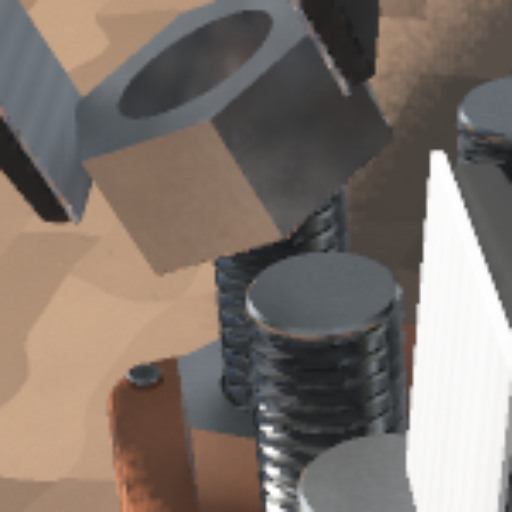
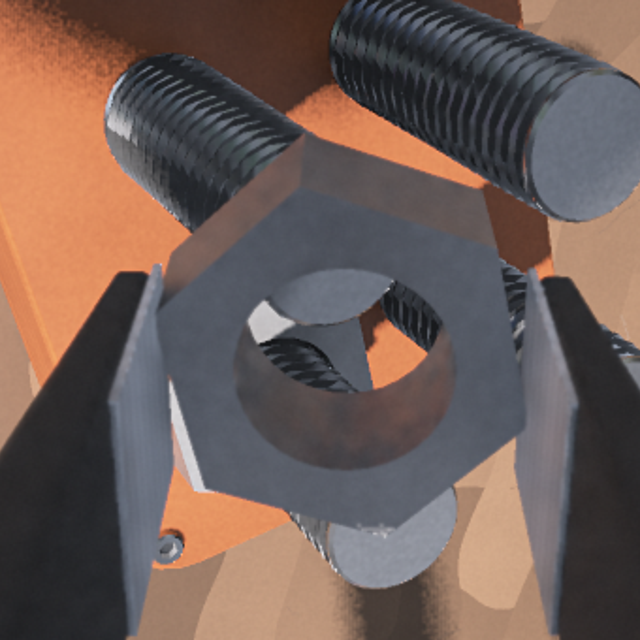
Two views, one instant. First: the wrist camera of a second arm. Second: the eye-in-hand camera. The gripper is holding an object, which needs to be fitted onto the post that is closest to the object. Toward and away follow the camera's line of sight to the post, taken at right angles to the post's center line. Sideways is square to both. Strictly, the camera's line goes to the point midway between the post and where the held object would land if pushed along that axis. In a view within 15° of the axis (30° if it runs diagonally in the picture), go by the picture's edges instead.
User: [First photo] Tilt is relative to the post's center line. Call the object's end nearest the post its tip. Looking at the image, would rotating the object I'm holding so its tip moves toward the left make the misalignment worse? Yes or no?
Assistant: No

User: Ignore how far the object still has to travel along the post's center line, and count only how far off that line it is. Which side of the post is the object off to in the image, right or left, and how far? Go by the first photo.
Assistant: Left, 4.7 mm

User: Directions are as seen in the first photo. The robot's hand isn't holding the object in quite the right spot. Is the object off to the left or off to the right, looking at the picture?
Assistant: It's off to the left.

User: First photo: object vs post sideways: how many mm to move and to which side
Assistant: 4.7 mm, right

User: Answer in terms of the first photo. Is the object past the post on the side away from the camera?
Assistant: Yes

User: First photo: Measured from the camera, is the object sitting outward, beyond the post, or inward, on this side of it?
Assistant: Outward

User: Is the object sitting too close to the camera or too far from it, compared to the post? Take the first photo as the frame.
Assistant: Too far

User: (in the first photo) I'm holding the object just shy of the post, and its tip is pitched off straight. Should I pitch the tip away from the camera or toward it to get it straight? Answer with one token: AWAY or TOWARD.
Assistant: AWAY

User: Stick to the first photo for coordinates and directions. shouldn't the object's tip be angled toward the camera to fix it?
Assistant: no
